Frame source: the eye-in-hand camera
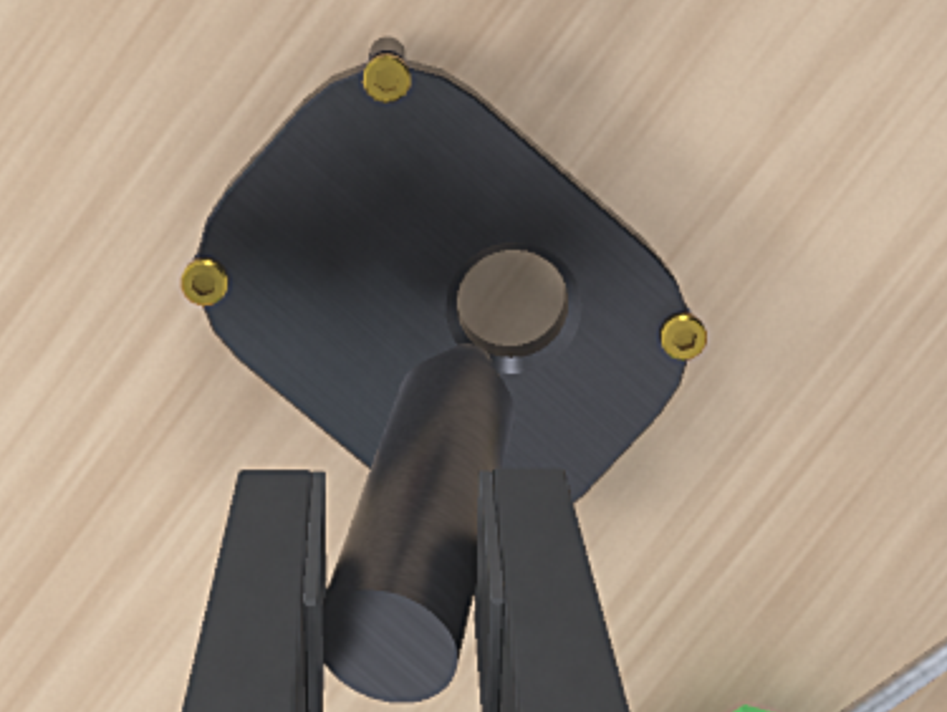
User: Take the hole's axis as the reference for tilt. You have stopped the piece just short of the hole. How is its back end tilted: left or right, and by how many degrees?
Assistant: Left, 16°
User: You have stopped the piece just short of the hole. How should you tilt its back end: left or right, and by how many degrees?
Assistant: Right, 16°
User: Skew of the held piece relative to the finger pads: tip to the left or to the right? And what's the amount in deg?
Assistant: right, 14 deg
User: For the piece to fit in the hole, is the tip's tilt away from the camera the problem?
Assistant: No
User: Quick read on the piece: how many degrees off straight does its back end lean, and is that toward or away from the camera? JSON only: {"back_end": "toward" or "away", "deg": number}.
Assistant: {"back_end": "away", "deg": 13}
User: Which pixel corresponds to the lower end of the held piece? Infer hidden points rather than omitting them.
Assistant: [469, 363]
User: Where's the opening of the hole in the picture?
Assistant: [513, 308]
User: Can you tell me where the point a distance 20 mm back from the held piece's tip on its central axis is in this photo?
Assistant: [433, 482]
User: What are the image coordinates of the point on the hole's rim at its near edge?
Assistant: [503, 254]
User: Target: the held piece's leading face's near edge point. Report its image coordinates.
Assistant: [463, 343]
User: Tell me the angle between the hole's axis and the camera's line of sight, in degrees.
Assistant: 20 deg
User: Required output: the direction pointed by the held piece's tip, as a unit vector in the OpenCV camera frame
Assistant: [0.21, -0.37, 0.90]
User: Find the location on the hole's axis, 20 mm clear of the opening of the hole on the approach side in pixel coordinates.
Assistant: [528, 368]
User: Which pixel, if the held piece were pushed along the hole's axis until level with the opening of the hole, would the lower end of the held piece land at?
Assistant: [461, 309]
